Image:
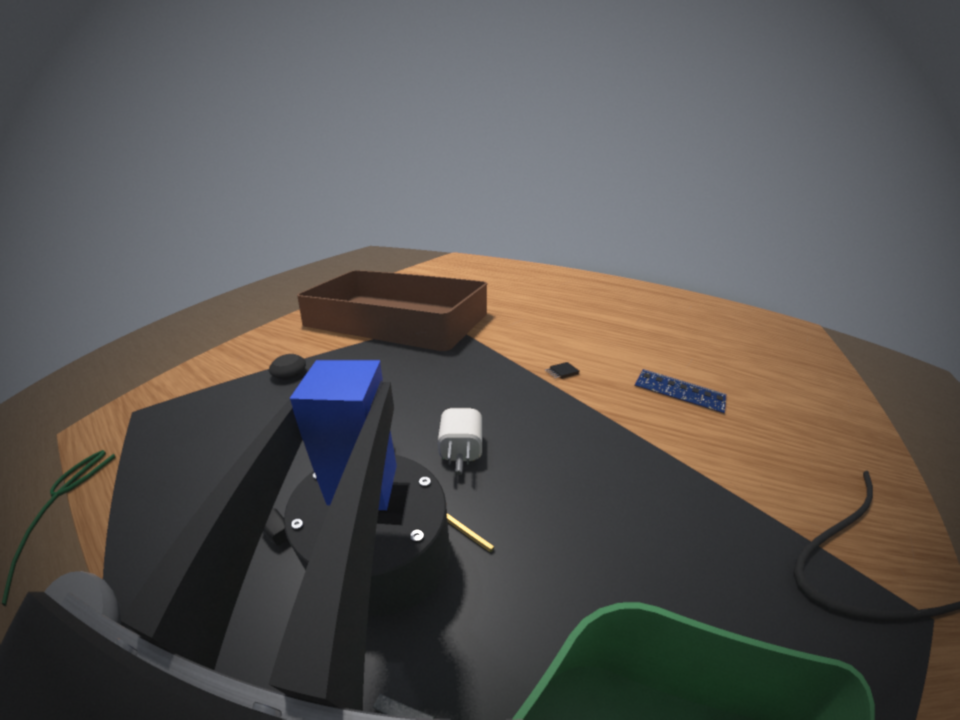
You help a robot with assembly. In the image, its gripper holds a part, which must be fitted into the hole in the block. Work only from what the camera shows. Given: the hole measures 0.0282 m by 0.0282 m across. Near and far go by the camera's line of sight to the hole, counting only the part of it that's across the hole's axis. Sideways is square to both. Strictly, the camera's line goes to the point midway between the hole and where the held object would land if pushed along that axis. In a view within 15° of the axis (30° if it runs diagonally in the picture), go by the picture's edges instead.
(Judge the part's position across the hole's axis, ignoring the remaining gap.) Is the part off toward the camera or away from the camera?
toward the camera
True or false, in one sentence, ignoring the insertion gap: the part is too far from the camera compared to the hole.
False, it is not too far from the camera.
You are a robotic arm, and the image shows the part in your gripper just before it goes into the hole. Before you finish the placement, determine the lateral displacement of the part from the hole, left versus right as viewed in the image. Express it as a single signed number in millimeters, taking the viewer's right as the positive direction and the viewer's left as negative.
-5.5 mm
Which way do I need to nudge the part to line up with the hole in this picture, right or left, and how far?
Right, 5.5 mm
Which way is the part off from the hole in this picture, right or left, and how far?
Left, 5.5 mm
